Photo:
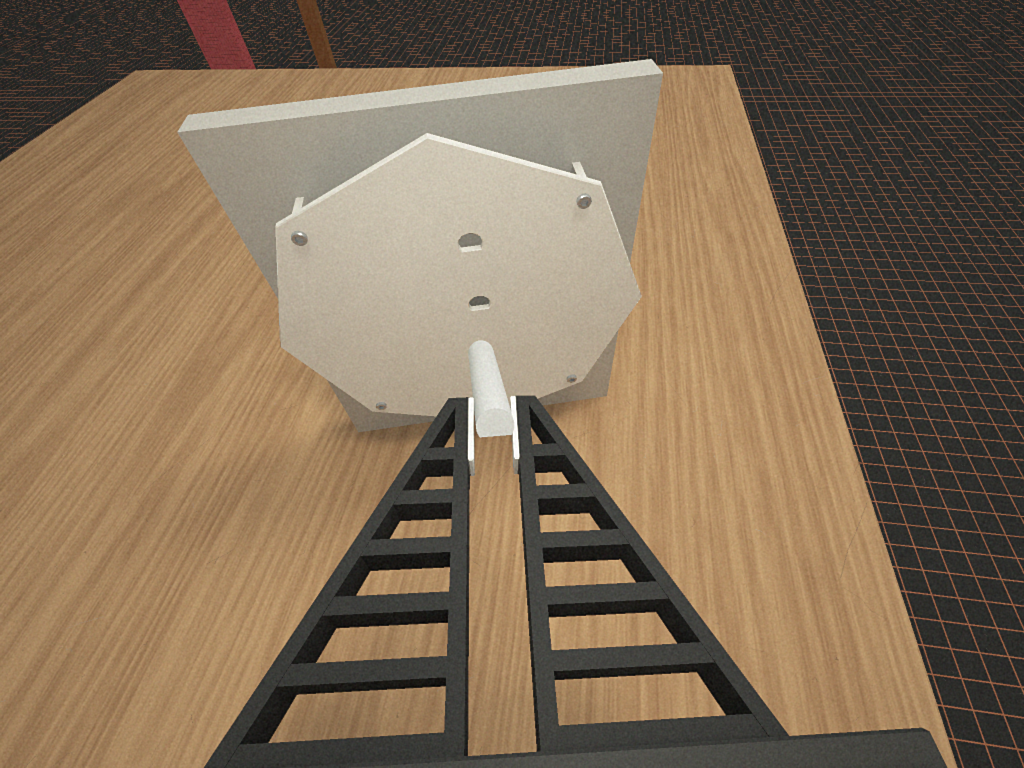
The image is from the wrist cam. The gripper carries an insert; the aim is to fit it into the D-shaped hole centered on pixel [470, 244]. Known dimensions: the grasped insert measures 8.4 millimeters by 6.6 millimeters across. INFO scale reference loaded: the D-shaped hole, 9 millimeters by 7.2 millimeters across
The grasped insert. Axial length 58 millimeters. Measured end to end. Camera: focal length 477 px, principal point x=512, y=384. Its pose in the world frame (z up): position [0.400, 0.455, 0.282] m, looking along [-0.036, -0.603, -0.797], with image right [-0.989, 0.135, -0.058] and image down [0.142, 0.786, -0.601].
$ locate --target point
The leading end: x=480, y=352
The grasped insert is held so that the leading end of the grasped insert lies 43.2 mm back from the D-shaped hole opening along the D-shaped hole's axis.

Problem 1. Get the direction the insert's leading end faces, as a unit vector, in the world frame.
[0.03, -0.84, -0.54]
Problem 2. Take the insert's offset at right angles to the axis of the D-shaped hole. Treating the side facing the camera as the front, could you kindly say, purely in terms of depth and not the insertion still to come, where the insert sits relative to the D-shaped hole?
Behind it
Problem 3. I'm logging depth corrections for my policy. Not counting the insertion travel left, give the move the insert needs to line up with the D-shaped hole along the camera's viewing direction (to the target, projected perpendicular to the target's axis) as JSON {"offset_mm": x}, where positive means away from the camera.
{"offset_mm": -11}
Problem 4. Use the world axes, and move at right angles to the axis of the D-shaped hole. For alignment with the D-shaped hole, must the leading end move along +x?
no
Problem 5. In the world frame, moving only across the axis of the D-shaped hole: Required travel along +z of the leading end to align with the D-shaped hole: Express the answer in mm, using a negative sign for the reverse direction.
11
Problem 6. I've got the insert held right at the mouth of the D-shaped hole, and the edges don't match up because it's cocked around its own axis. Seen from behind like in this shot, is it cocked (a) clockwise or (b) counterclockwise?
a
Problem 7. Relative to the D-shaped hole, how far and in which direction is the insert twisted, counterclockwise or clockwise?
It's twisted 6° clockwise.
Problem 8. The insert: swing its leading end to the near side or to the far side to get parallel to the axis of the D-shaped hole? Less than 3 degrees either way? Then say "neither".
near side
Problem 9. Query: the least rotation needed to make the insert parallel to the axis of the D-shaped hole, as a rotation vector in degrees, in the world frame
[-33, 0, -2]
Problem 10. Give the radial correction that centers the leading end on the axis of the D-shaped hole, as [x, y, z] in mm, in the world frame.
[-1.6, 0.0, 11.2]
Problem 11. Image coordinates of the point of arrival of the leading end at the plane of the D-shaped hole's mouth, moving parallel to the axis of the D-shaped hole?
x=470, y=269
